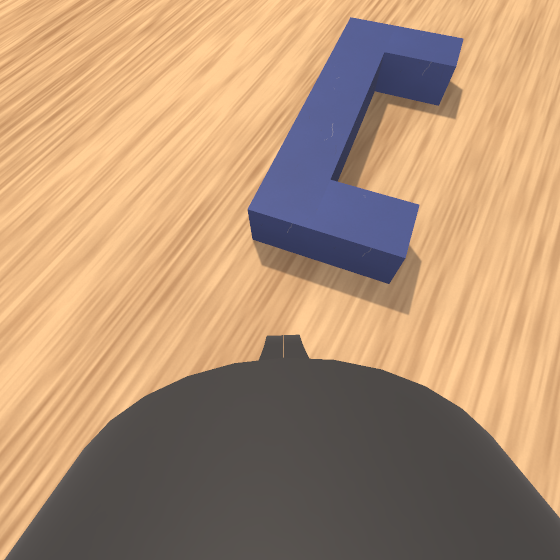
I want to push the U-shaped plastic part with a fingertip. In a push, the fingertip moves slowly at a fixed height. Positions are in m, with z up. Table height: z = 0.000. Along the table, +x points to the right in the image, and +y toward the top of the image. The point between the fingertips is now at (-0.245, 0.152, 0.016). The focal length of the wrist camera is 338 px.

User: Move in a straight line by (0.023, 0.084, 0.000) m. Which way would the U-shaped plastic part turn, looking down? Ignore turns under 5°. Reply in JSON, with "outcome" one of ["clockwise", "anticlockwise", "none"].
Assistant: {"outcome": "none"}

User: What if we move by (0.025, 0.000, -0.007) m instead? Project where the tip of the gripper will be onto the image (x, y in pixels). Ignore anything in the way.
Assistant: (341, 343)

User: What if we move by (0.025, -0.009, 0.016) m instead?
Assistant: (353, 351)
